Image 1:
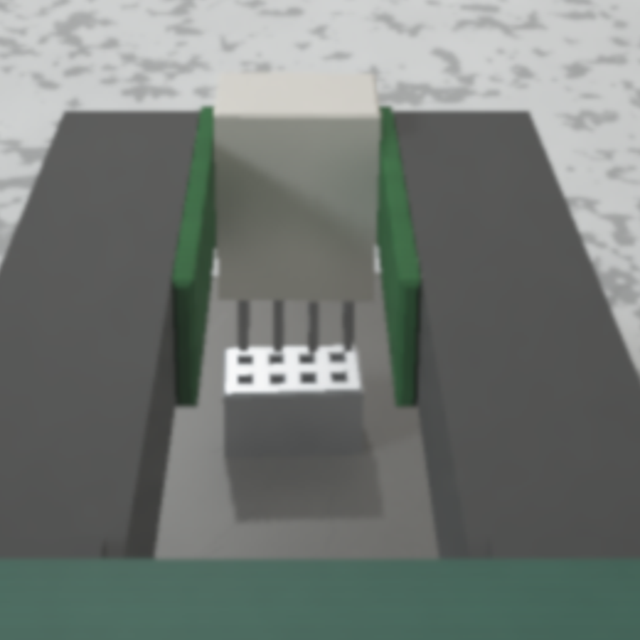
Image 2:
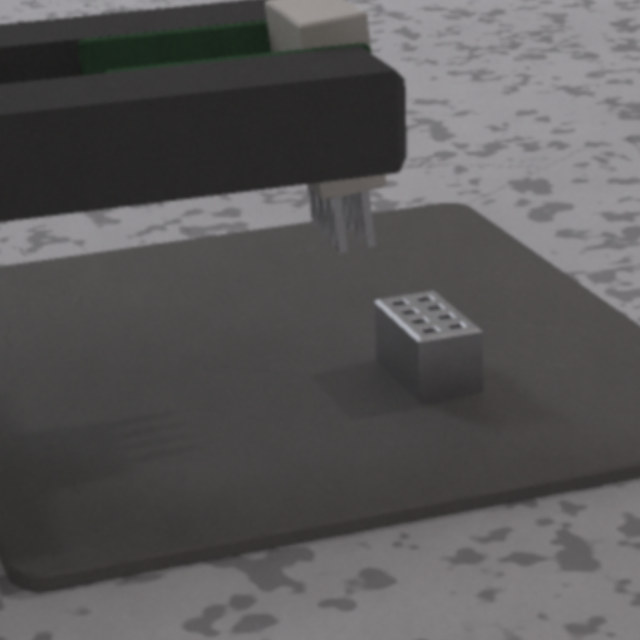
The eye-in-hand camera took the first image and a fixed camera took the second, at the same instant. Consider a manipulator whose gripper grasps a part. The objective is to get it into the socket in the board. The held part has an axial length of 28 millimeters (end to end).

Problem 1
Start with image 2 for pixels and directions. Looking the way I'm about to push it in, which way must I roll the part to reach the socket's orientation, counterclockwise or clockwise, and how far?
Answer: Counterclockwise, 2°.

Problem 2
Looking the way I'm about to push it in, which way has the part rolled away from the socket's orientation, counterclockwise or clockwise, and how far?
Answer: Clockwise, 2°.

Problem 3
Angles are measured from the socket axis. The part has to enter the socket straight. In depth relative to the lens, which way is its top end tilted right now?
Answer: Toward the lens

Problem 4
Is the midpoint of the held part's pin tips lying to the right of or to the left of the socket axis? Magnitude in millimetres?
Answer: left, 10 mm

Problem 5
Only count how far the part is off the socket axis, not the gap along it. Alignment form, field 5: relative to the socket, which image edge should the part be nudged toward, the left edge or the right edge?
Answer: Right edge
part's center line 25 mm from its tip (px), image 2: (317, 34)
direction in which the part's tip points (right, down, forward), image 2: [0.13, 0.91, 0.40]
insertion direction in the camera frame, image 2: [0.04, 0.93, 0.37]

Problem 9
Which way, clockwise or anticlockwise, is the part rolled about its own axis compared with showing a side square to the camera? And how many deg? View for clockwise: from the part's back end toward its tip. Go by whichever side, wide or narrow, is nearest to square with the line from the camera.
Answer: anticlockwise, 15 deg
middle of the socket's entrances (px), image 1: (292, 368)
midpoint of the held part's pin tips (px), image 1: (295, 336)

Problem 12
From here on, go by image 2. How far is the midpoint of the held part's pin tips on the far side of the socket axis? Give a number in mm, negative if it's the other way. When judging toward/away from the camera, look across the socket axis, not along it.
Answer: -4

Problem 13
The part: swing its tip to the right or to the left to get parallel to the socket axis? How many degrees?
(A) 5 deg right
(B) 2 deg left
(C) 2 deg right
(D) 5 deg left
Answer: D

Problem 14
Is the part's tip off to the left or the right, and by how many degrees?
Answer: The right, 5°
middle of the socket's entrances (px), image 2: (427, 313)
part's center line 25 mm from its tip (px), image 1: (296, 124)
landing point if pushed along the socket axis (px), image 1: (295, 433)
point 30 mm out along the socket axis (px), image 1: (291, 127)
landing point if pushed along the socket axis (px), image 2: (346, 326)
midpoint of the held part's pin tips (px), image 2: (343, 235)
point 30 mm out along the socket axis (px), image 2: (422, 79)
